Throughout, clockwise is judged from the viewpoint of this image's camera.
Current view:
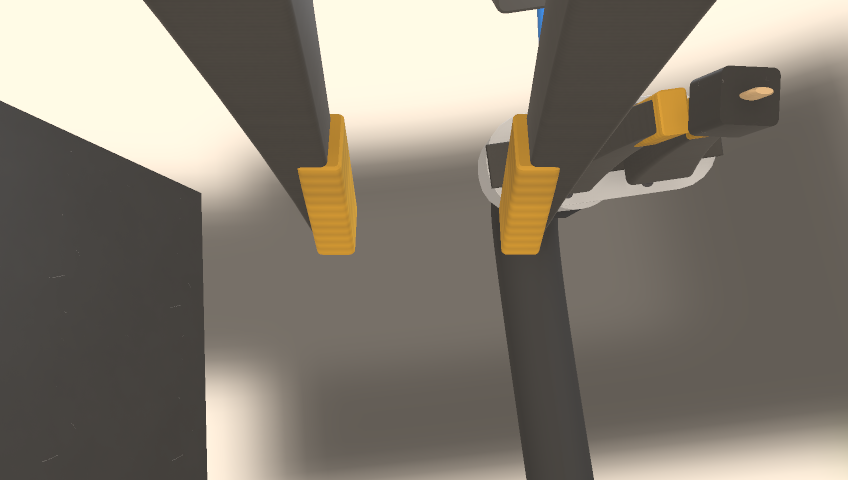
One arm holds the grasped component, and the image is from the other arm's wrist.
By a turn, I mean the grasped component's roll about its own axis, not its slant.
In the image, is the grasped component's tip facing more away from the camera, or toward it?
Toward
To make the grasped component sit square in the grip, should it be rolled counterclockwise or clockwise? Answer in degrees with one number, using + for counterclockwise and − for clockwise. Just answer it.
10
